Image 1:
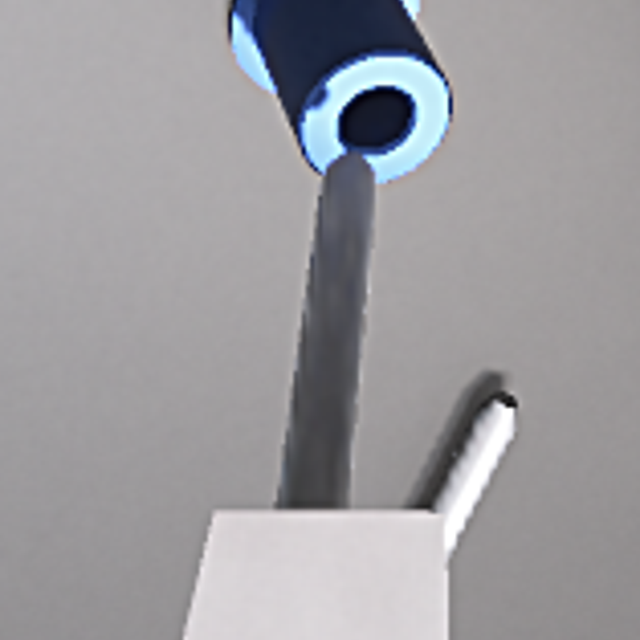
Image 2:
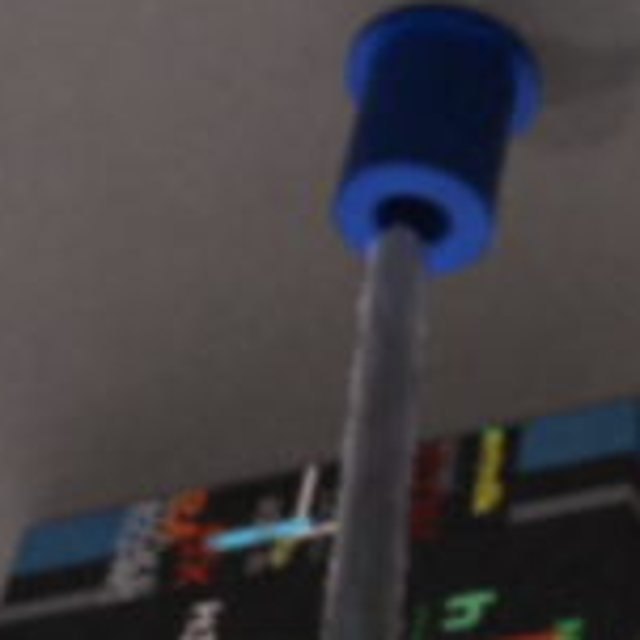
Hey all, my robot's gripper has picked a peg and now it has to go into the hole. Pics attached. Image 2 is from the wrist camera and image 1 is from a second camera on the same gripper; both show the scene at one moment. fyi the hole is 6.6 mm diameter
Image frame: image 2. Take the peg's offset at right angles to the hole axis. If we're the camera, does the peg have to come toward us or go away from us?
away from us
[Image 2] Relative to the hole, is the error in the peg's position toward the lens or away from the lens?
Toward the lens
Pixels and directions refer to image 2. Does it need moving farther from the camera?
Yes.
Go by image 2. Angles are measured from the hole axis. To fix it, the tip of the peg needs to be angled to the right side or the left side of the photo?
It needs to be angled to the right side.
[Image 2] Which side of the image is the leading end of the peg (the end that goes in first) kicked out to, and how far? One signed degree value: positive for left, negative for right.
3°
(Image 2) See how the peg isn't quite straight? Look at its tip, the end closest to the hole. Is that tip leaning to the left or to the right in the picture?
Left
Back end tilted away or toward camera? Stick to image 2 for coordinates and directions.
toward
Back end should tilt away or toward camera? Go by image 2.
away
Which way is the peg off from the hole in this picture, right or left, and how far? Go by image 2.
Left, 0.7 mm
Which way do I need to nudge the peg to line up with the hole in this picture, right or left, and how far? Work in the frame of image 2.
Right, 0.7 mm
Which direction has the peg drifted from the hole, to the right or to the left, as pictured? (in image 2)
It has drifted to the left.
